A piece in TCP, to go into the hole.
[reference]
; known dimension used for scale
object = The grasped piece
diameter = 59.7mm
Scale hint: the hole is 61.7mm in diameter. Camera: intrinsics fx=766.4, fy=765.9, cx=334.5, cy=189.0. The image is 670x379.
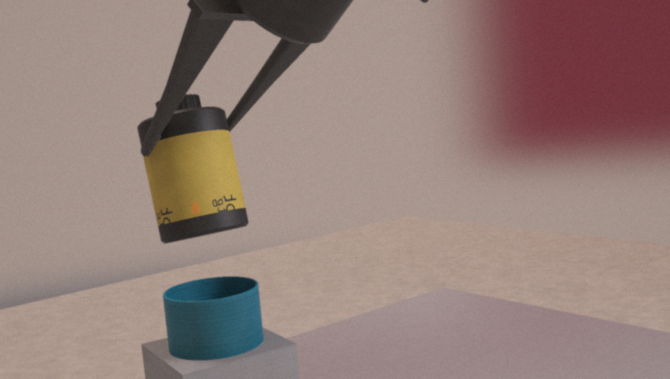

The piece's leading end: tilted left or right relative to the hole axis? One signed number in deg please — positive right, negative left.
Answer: 6
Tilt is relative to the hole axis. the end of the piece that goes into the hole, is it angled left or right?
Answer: right
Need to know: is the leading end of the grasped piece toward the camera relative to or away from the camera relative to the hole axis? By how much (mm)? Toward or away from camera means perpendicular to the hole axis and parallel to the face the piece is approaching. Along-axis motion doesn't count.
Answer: Can't tell exactly from this view: somewhere between 11.0 mm toward and 2.0 mm away. I'd look again from closer, or from another side.
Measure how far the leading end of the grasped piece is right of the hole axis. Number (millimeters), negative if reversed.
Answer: 0.4
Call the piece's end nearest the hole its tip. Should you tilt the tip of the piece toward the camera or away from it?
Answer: away
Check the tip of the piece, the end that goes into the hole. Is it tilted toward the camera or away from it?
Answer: Toward the camera
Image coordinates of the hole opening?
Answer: (210, 288)
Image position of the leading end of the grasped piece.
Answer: (206, 234)
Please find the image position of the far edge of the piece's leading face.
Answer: (206, 235)
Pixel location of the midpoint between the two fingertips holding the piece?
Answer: (180, 148)
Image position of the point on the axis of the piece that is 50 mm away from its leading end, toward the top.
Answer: (190, 162)
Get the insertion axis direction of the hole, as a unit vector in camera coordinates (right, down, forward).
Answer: [0.08, 0.99, 0.13]
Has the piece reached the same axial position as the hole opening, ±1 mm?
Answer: no
